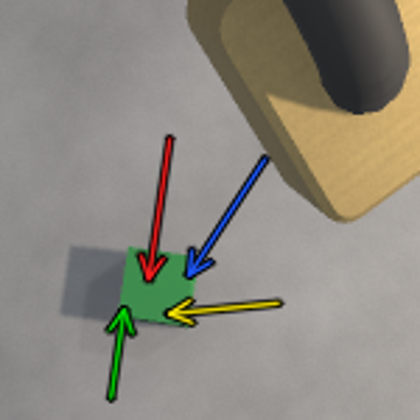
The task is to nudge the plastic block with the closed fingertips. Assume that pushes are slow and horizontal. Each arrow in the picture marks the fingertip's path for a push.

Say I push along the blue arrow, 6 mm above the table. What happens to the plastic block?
It slides, and turns clockwise by about 30° (seen from above).
